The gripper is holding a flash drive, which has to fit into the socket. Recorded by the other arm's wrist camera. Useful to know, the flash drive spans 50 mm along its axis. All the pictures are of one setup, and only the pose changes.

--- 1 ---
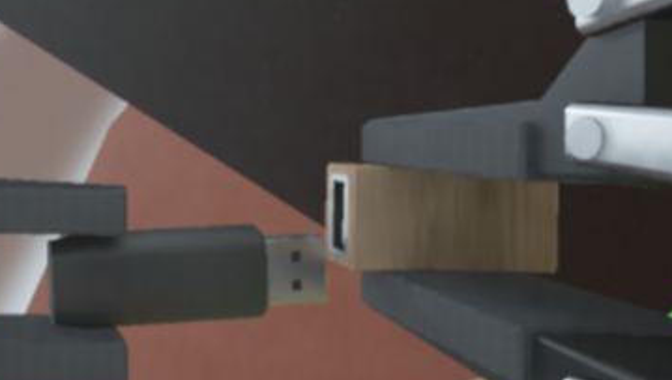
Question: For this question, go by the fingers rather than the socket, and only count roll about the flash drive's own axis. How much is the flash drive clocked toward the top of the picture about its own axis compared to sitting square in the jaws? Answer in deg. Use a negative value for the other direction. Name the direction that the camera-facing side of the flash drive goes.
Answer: -6

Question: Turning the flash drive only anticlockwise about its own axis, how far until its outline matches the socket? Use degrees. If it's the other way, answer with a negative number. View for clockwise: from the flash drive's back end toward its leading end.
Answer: 1

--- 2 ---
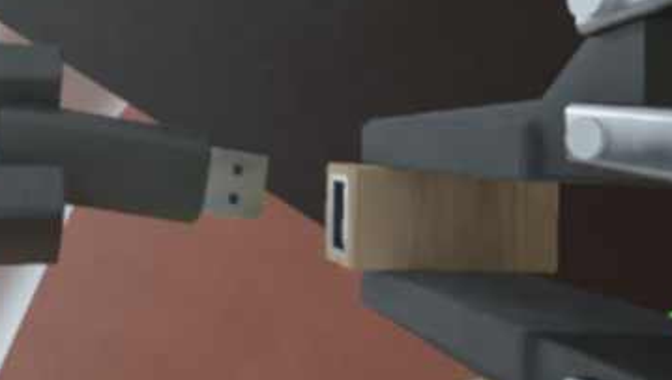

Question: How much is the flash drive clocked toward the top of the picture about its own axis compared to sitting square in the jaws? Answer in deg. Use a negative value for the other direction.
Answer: -30

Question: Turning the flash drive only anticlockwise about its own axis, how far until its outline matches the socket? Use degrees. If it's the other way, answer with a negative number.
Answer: -1

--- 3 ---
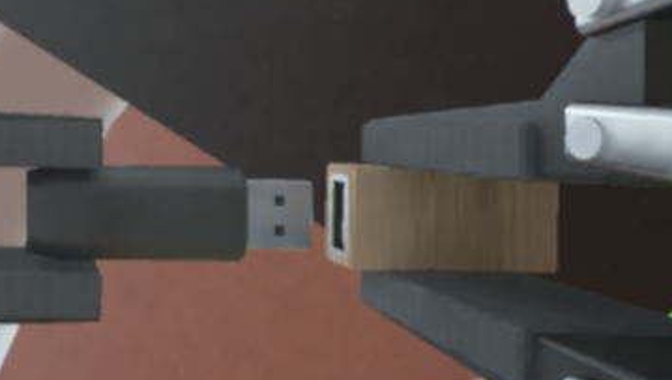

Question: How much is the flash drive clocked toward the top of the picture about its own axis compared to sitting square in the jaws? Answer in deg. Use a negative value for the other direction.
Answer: 0

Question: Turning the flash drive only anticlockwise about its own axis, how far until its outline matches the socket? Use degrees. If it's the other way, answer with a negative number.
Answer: 0

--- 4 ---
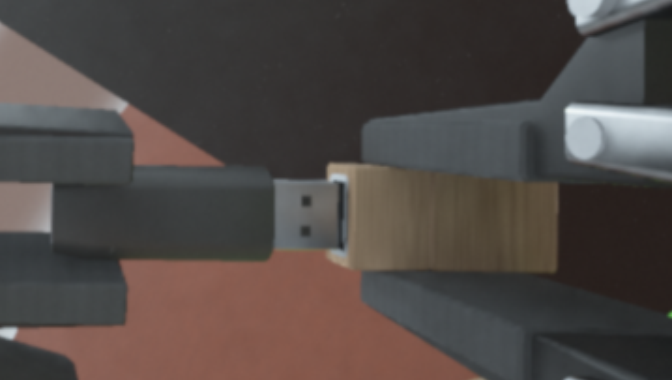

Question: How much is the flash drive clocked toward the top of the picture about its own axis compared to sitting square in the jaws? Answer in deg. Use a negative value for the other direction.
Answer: 11

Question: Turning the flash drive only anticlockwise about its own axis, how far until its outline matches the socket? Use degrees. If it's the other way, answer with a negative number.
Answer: 0

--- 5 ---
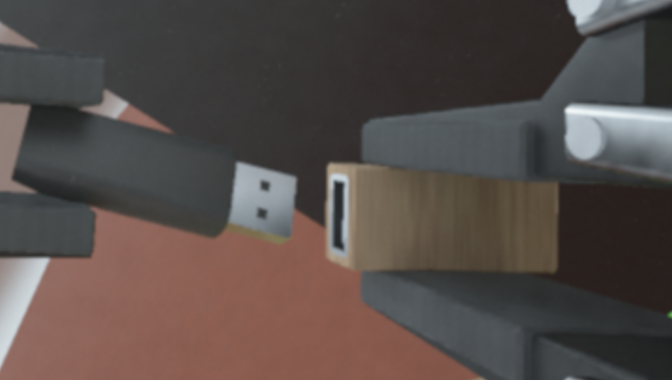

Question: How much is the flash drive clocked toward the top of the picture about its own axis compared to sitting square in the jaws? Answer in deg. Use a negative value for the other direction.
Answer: 22

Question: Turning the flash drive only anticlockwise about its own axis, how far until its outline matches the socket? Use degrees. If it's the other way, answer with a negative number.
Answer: -22

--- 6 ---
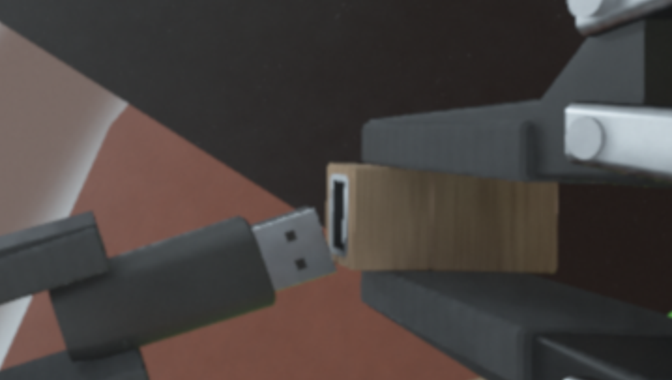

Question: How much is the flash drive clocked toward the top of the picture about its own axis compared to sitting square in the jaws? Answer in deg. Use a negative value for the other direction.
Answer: 0

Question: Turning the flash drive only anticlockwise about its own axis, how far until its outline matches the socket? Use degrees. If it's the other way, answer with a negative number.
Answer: -2

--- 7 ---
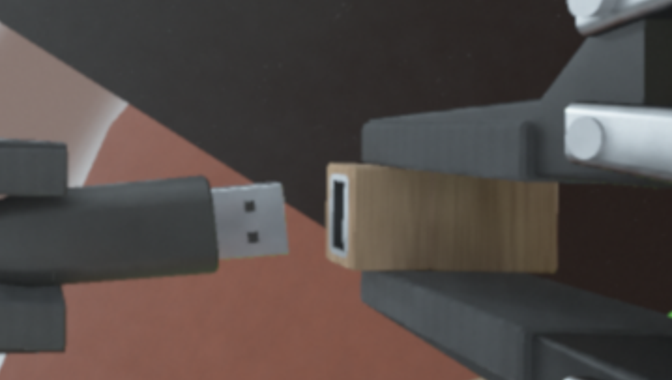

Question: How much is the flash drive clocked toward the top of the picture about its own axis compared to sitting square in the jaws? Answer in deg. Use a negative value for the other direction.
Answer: 1

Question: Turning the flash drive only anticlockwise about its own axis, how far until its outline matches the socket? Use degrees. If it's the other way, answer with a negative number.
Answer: -1

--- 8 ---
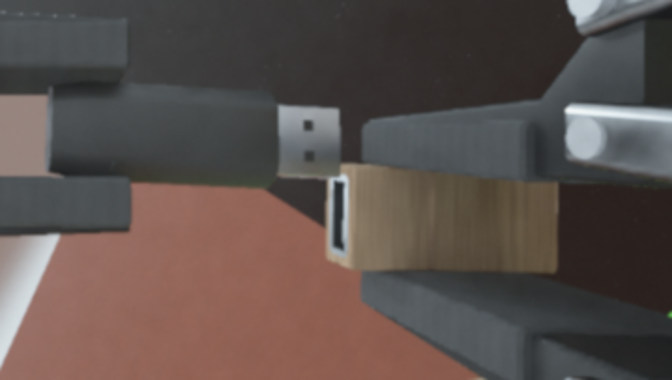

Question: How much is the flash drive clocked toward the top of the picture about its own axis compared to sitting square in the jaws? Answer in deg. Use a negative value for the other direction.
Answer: 0

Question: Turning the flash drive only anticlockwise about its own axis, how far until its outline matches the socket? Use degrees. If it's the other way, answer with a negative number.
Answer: -8
